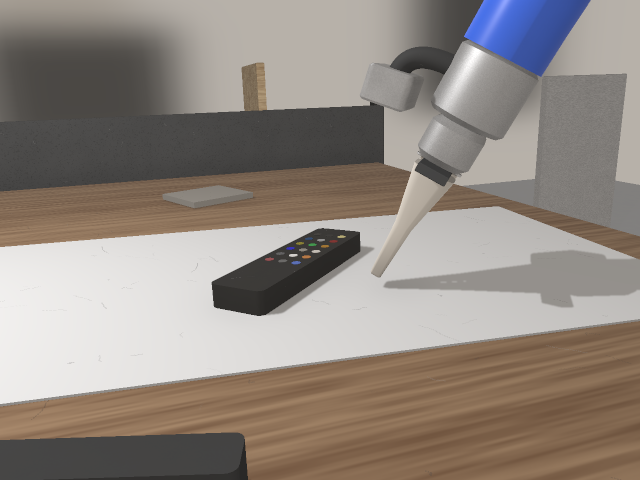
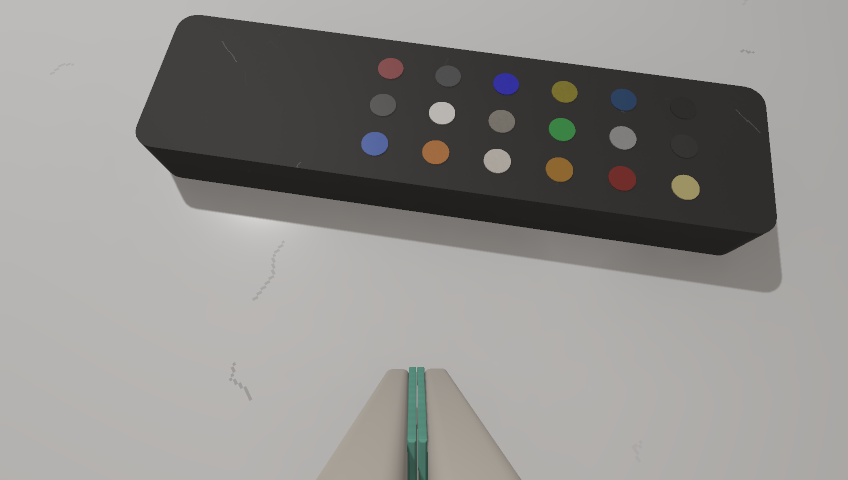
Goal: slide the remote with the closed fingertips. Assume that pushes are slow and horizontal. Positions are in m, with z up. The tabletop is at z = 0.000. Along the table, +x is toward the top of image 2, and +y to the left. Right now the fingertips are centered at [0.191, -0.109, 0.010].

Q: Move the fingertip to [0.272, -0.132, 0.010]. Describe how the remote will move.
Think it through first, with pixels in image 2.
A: The push goes from [416, 383] to [499, 90].
In image 2, it goes mostly up.
The center of mass is at [454, 133].
The push's line passes right of the center of mass.
Pushing up, right of the center of mass, turns it counterclockwise.
Answer: It slides, and turns counterclockwise by about 25° (seen from above).
